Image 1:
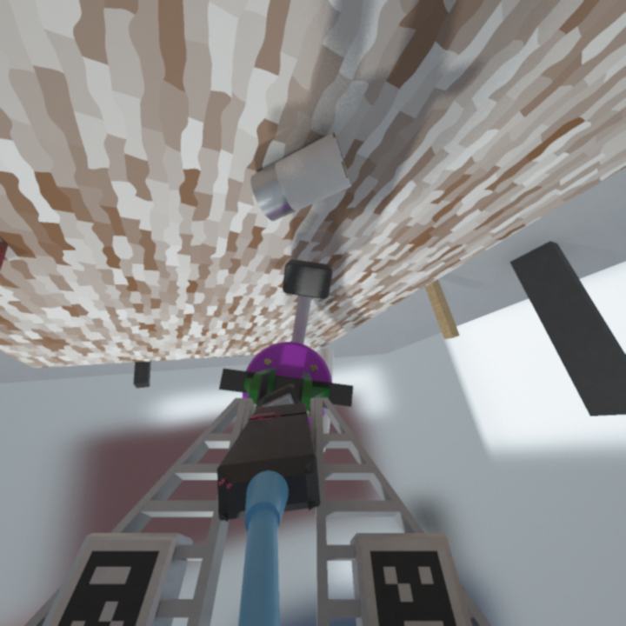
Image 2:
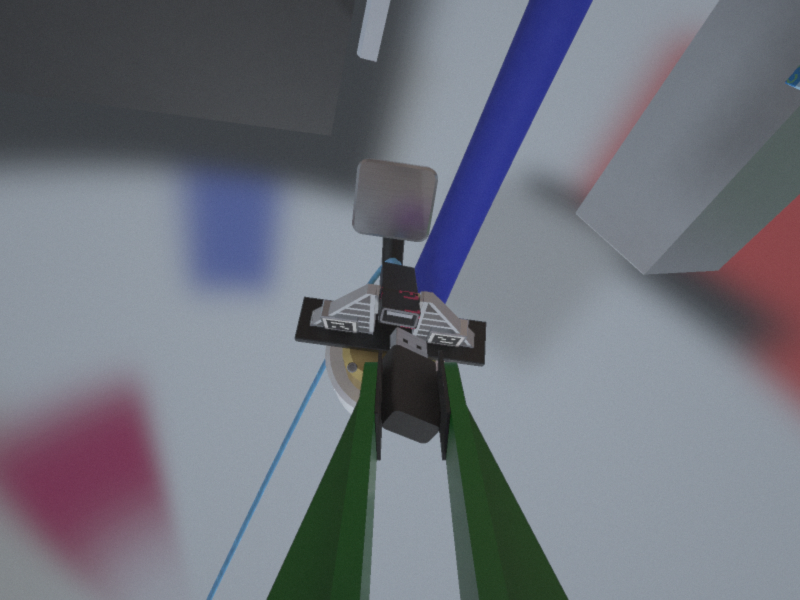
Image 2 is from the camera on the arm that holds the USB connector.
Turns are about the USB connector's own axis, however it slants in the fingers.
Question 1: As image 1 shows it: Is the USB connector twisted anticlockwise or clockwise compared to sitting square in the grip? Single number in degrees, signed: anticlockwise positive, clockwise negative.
31

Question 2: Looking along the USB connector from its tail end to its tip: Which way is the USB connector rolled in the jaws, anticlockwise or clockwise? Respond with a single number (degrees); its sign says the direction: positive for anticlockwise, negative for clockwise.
-31
